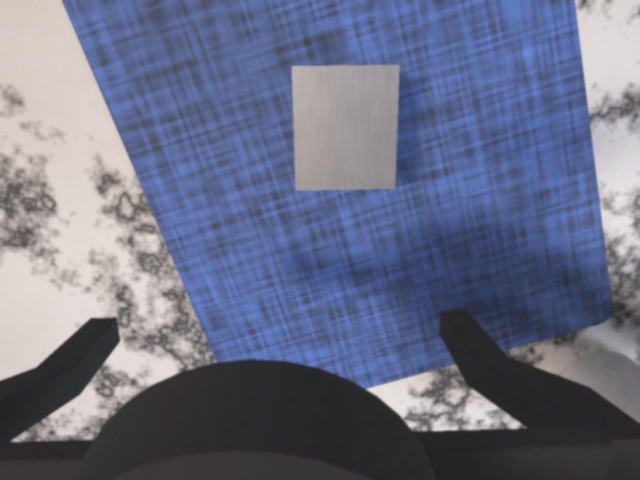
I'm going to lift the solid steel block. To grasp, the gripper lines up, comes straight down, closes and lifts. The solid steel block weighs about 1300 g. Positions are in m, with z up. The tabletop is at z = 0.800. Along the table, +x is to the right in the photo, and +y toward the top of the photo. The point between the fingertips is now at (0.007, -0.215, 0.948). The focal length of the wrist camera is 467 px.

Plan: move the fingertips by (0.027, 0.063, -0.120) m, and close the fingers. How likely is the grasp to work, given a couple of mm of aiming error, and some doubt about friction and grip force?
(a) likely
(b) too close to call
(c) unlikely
a

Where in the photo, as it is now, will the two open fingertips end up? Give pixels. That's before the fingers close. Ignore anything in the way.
(239, 116) and (438, 114)

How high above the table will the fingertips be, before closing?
0.028 m

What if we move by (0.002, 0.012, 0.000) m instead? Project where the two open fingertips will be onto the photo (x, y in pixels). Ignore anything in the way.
(121, 297) and (449, 291)

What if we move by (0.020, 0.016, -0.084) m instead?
(220, 219) and (436, 216)

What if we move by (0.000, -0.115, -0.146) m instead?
(219, 375) and (371, 372)

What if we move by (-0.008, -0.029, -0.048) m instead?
(149, 336) and (387, 331)

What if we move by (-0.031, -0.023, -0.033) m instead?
(79, 341) and (339, 335)

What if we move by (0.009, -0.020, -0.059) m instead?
(192, 306) and (422, 301)
